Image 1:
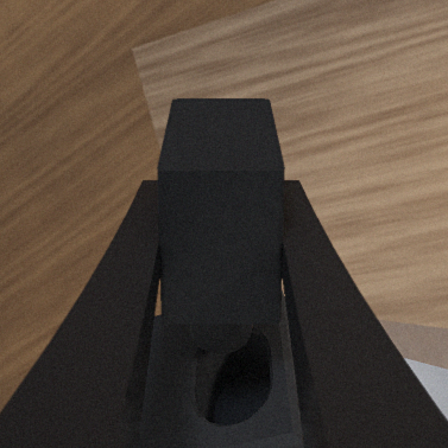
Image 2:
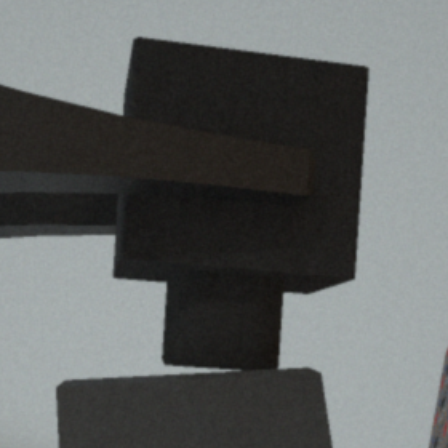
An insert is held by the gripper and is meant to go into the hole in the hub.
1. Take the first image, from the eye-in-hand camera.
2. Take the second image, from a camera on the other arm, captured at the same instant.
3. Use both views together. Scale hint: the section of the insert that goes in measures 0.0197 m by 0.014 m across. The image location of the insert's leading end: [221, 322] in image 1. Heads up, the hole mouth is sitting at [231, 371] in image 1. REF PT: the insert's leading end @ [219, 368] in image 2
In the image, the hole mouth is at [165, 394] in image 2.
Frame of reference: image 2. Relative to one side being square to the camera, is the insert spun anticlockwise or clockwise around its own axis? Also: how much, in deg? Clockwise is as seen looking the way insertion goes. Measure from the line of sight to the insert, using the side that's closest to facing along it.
Anticlockwise, 11°
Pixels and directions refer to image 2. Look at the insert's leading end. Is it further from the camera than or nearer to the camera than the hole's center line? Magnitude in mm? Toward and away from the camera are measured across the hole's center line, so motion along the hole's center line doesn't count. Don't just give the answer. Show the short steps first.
Image 2: tip at [219, 368], hole at [165, 394]
Image 1: tip at [221, 322], hole at [231, 371]
Let g be the gap along the axis, d the offset away from image 2's camera, and s the offset to the right in image 2
s ≈ 9.3 mm
In image 2 it looks 3.5 mm out along the axis: 0.97 g - 0.24 d + 0.01 s = 3.5
In image 1 it looks 2.0 mm across the axis (right is positive): -0.89 d + 0.46 s = 2.0
Solving: g = 4.1 mm, d = 2.6 mm
Final answer: Further, 2.6 mm
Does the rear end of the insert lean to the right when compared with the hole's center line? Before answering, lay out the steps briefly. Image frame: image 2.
Tip at [219, 368]
30 mm back along its center line: [231, 189]
If it were straight, that would be at [201, 208]
The difference has a component of 28.3 px to the right
At about 5.79 px/mm, that's 28.3 / 5.79 = 4.9 mm
Its rear end leans asin(4.9 / 30) = 9° that way, so its tip points to the left
Final answer: Yes
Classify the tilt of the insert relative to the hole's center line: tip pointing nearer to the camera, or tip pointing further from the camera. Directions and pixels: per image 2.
Further
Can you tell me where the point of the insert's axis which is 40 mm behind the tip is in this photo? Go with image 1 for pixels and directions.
[221, 163]
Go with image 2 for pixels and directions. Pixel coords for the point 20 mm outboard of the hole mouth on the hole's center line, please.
[155, 281]
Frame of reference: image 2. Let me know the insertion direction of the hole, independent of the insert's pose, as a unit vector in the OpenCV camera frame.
[0.09, 0.96, -0.26]
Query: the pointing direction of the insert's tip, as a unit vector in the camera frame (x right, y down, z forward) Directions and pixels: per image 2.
[-0.06, 1.00, 0.01]
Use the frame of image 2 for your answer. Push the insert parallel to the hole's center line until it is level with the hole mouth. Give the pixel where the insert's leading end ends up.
[222, 392]
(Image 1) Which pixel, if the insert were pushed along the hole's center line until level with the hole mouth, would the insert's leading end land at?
[226, 335]
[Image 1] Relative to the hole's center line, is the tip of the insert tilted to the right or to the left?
Left
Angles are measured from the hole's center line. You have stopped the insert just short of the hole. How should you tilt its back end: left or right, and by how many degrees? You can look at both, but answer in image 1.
Left, 18°
